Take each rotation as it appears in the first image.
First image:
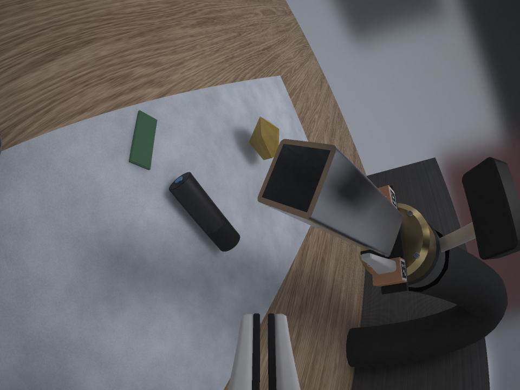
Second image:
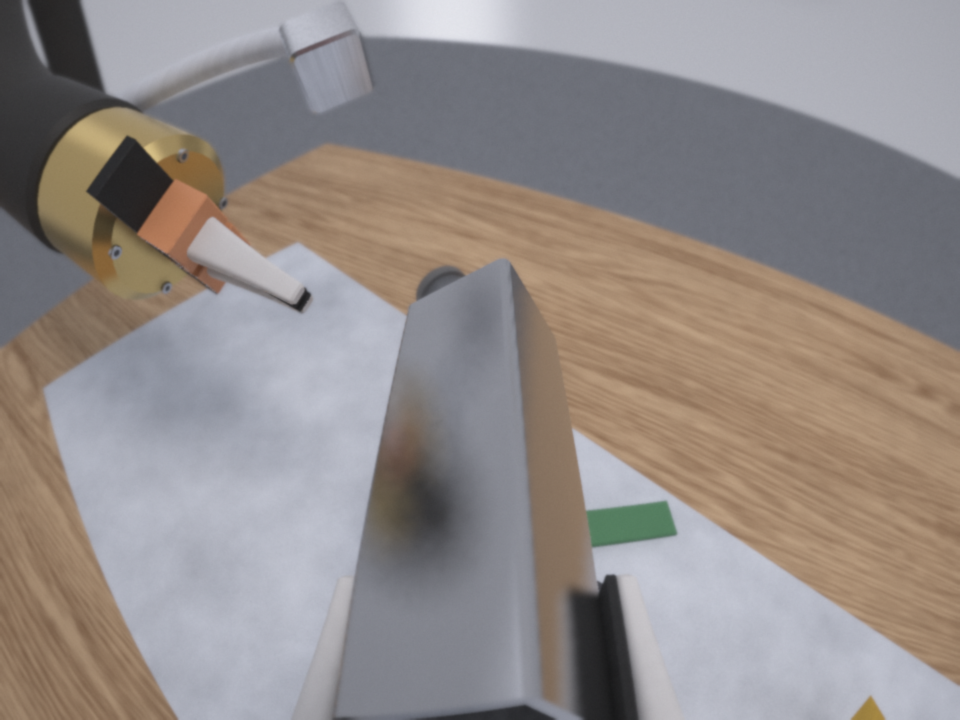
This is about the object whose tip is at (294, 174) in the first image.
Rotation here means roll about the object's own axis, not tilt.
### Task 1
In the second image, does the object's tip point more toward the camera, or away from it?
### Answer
Away
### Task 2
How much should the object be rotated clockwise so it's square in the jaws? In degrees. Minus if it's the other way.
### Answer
-29.3
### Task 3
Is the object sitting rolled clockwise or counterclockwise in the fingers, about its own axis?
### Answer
Clockwise
